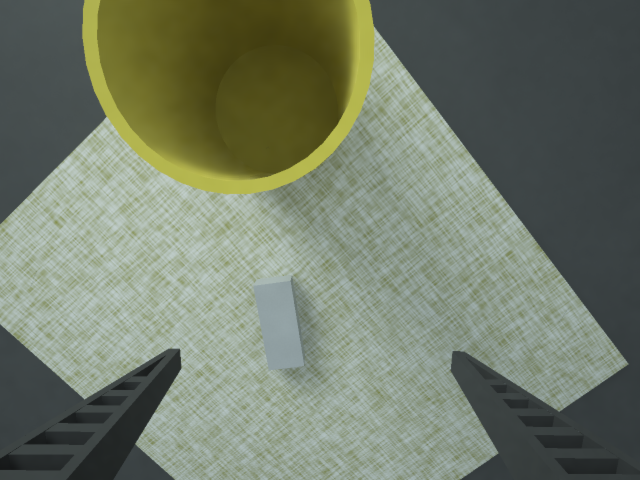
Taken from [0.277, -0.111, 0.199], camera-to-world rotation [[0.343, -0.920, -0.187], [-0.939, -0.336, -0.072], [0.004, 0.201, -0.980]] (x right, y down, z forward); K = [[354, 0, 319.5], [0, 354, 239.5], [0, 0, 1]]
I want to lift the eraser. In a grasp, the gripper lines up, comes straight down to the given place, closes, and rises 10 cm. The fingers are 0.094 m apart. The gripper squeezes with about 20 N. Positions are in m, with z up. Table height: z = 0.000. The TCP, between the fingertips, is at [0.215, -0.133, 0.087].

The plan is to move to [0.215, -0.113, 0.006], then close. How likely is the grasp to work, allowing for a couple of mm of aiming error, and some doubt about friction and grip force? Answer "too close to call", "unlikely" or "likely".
unlikely

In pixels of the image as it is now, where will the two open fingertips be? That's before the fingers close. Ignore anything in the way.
[201, 271] and [367, 273]

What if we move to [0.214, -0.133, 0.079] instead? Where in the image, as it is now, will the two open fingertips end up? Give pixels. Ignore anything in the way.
[188, 349] and [442, 351]

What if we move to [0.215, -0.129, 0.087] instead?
[170, 355] and [442, 357]
